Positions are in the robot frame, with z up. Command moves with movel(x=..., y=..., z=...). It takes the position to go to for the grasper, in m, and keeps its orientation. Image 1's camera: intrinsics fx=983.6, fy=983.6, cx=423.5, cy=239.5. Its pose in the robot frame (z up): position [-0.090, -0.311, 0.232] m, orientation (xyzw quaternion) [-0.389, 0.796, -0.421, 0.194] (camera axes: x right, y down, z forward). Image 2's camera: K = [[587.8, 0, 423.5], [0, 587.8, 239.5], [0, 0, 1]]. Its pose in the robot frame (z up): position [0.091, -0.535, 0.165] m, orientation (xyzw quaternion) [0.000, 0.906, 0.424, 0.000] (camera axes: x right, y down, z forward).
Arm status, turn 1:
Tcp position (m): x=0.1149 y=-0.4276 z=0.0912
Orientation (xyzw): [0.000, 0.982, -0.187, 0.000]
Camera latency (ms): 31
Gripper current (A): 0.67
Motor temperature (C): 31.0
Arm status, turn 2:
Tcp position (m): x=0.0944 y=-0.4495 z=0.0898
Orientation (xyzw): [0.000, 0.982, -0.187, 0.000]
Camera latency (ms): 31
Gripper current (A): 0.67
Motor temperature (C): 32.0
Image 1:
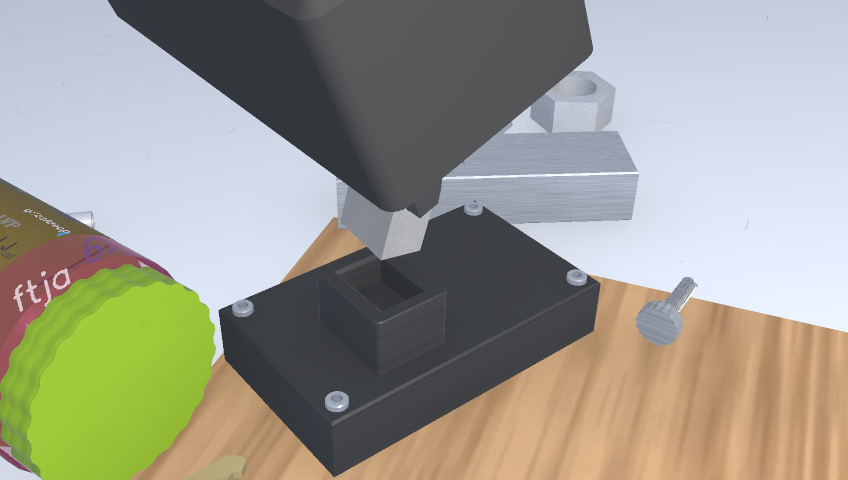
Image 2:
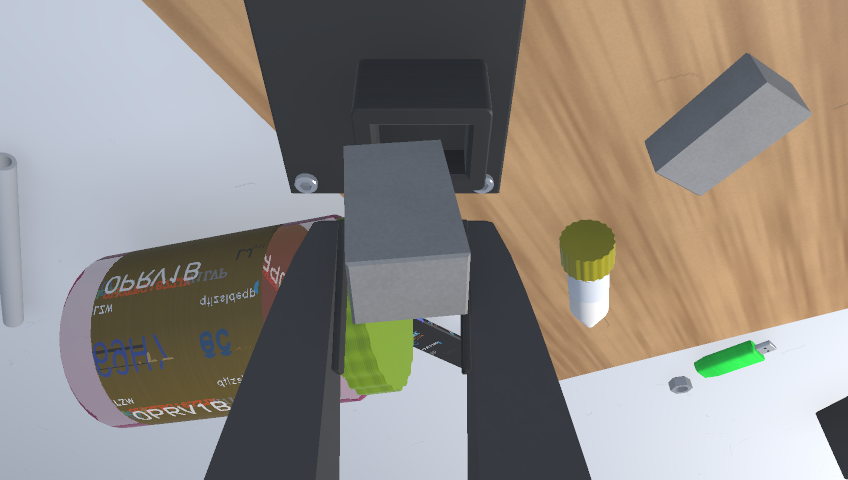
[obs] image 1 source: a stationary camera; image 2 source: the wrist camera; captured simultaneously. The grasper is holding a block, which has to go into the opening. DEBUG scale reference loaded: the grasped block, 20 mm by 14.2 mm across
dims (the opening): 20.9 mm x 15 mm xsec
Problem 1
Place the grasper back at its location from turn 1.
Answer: movel(x=0.1149, y=-0.4276, z=0.0912)
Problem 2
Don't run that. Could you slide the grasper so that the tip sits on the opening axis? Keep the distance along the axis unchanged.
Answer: movel(x=0.0884, y=-0.4455, z=0.0898)
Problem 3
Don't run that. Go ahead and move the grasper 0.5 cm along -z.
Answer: movel(x=0.0944, y=-0.4495, z=0.0848)
